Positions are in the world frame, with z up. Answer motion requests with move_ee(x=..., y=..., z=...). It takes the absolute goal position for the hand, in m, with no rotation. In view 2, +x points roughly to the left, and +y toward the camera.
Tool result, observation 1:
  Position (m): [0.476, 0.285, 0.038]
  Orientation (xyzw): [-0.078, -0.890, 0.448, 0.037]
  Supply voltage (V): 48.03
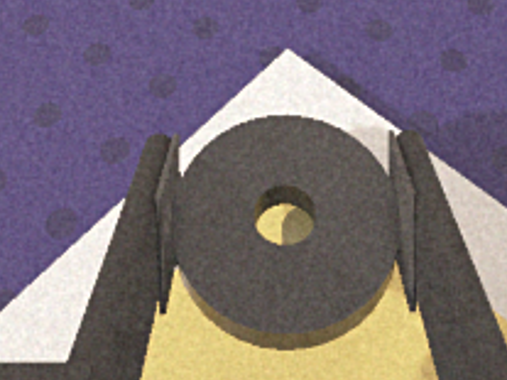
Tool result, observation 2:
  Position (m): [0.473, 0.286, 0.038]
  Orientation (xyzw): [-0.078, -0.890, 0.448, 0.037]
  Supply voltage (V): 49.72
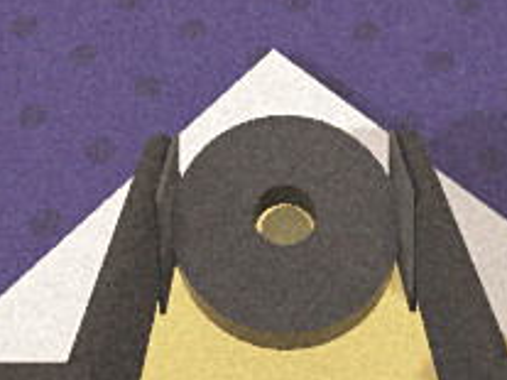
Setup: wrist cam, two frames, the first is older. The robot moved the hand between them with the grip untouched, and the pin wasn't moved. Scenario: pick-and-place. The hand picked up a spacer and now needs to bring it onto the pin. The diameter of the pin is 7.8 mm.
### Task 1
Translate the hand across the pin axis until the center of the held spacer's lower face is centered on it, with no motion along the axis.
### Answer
move_ee(x=0.473, y=0.285, z=0.038)
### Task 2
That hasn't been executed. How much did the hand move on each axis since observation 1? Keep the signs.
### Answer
[-0.003, 0.001, 0.000]
